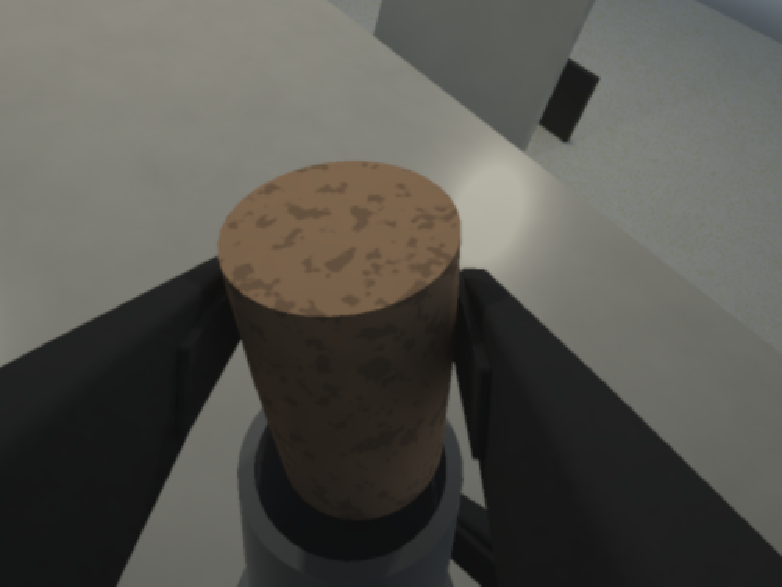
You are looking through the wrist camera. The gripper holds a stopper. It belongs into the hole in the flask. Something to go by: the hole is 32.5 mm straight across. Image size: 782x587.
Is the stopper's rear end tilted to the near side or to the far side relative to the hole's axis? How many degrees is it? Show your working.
If it were straight, the stopper would be seen about 35° from end-on
It's seen about 35° from end-on
Its rear end leans 35 - 35 = 0°
So: 0 deg
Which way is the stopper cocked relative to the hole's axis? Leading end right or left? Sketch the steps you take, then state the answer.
Leading end at (362, 436)
30 mm back along its center line: (348, 308)
If it were straight, that would be at (368, 307)
The difference has a component of 19.6 px left
At about 6.65 px/mm, that's 19.6 / 6.65 = 2.9 mm
Its rear end leans asin(2.9 / 30) = 6° that way, so its leading end points right
So: Right
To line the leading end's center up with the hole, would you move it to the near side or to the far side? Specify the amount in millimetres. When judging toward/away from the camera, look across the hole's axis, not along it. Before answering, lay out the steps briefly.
Leading end at (362, 436), hole at (351, 457)
Gap along the axis ≈ 1.8 mm
Pushed straight in, it lands at (361, 443)
Its miss has a component of 14.3 px to the far side
Scale that way ≈ 5.45 px/mm
Offset = 14.3 / 5.45 = 2.6 mm
So: Near side, 2.6 mm
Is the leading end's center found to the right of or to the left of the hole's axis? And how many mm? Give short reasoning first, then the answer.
Leading end at (362, 436), hole at (351, 457)
Gap along the axis ≈ 1.8 mm
Pushed straight in, it lands at (361, 443)
Its miss has a component of 9.8 px right
Scale that way ≈ 5.82 px/mm
Offset = 9.8 / 5.82 = 1.7 mm
So: Right, 1.7 mm
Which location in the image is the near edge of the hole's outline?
(346, 561)
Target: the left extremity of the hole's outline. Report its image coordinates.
(255, 453)
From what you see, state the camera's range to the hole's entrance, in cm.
12.2 cm
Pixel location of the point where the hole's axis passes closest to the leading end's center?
(351, 450)
